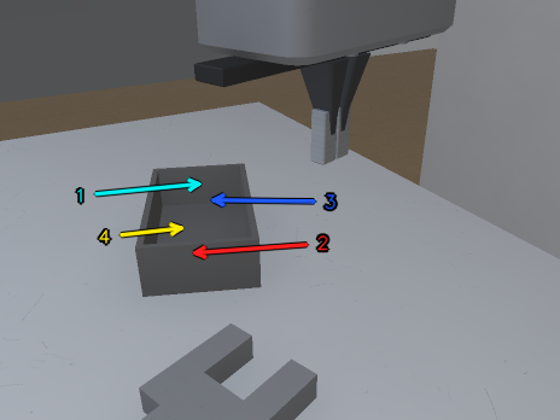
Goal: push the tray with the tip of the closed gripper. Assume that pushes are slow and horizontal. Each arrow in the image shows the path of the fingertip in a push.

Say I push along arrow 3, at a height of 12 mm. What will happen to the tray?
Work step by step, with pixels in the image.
The push goes from (313, 201) to (213, 200).
In the image, it goes mostly left.
The center of mass is at (201, 226).
The push's line passes above the center of mass.
Pushing left, above the center of mass, turns it counterclockwise.
Answer: It slides, and turns counterclockwise by about 25° (seen from above).
